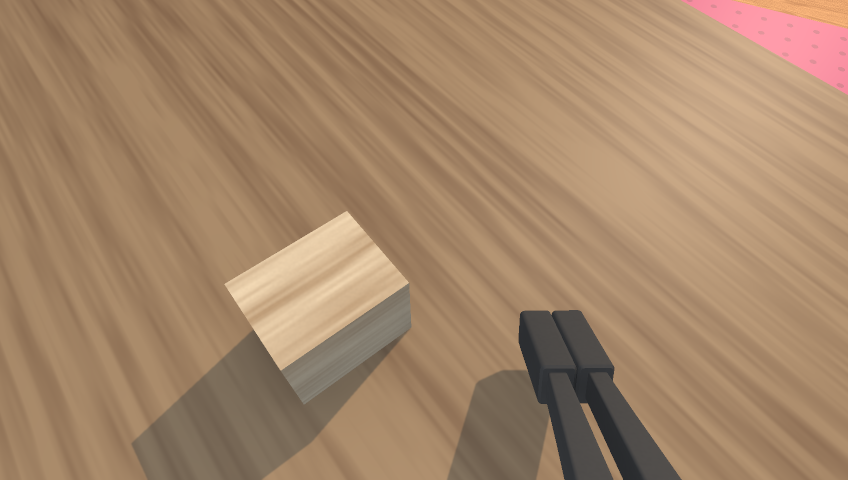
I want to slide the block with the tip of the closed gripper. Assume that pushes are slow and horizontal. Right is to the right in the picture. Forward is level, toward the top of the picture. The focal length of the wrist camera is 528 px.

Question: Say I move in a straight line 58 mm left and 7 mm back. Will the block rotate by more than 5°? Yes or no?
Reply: Yes
